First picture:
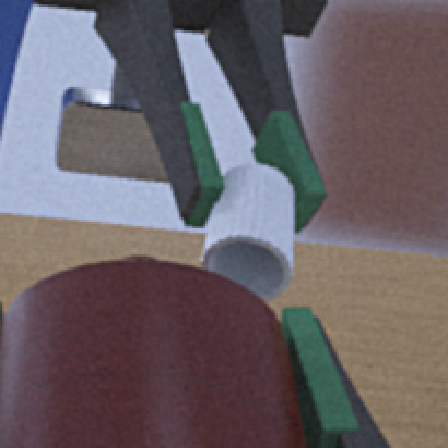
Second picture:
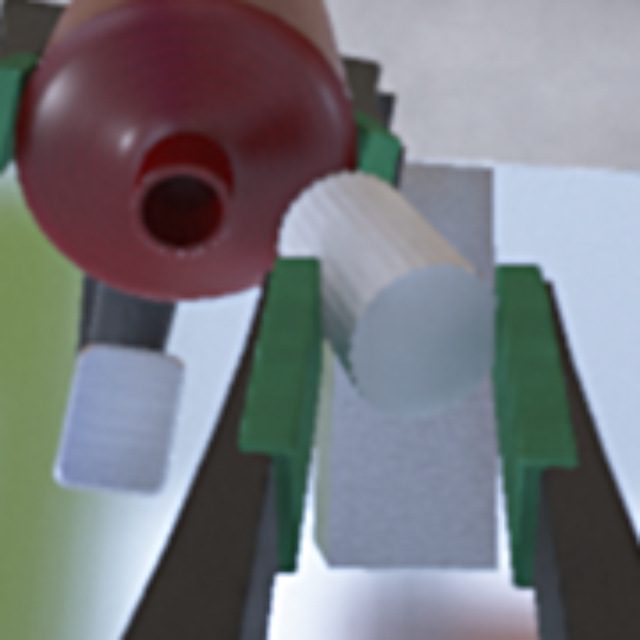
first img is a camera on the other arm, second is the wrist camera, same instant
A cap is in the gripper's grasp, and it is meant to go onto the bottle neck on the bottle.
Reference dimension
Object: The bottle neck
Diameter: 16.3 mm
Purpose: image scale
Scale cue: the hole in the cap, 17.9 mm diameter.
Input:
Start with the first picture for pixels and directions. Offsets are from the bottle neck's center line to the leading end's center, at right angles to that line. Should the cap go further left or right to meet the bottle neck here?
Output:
left

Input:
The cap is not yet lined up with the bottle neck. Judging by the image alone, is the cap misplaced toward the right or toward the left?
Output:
Toward the right

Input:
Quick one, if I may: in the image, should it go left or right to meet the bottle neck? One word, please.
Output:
left

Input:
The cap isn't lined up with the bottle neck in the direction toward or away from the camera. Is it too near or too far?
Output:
Too far

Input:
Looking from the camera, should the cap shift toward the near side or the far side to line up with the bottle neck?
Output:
Near side

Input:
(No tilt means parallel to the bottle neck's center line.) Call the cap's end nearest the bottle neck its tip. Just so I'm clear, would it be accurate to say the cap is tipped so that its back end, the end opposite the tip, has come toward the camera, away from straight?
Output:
No

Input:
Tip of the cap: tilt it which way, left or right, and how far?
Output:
11° to the right
